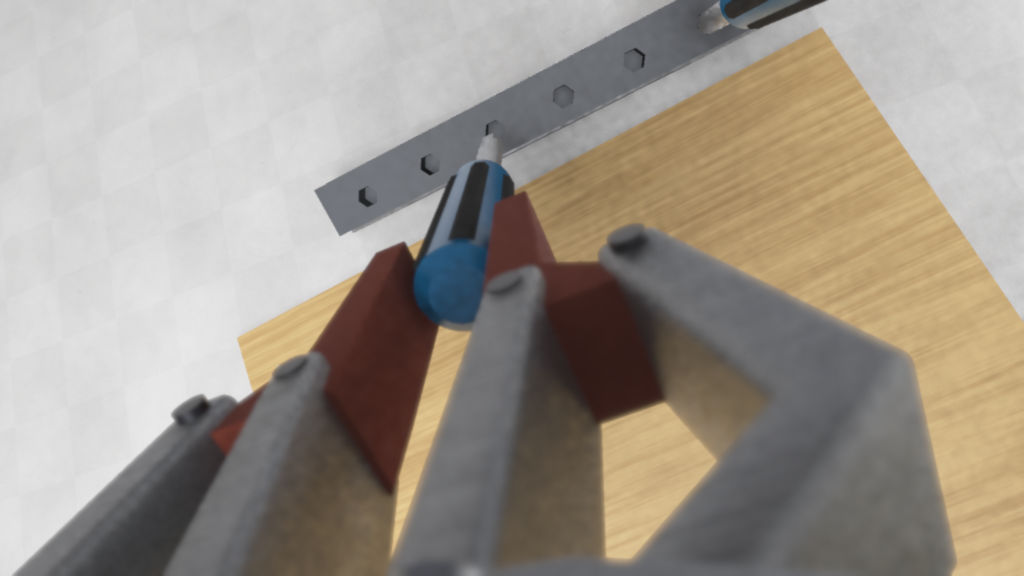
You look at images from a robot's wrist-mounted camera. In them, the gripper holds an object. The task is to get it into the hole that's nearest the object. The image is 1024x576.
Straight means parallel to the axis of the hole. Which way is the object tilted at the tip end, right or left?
Left
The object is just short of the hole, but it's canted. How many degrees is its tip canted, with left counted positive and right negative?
+4°
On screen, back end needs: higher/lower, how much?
Higher, 8°
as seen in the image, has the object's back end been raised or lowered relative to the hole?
it's been lowered.
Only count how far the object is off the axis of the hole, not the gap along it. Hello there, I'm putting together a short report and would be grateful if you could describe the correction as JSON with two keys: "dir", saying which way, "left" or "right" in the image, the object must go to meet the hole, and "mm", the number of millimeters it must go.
{"dir": "left", "mm": 2}
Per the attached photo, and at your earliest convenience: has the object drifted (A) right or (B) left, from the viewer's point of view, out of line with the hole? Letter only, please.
A
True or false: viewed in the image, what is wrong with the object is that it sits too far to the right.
True
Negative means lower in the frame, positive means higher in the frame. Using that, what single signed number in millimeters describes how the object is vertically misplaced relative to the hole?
-4 mm
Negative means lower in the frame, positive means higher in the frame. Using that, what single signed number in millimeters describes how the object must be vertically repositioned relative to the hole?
+4 mm
